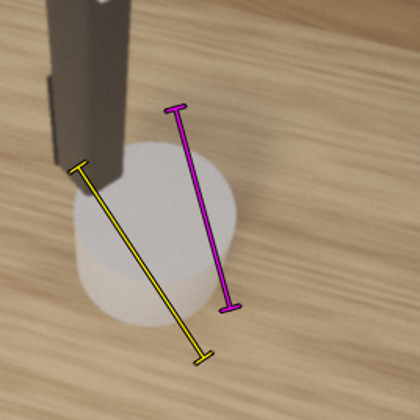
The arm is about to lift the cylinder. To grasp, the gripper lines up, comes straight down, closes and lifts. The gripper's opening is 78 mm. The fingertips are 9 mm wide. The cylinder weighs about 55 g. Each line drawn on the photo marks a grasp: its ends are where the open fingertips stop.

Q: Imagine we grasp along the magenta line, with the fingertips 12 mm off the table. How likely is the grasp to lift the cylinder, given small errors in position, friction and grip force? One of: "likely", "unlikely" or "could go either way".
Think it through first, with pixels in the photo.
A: Open fingertips: (175, 108) and (230, 308)
Way in: clear.
The fingers overlap it by 22 mm from their tips.
They meet a corner or a slope.
That's too steep for friction to hold.
Answer: unlikely
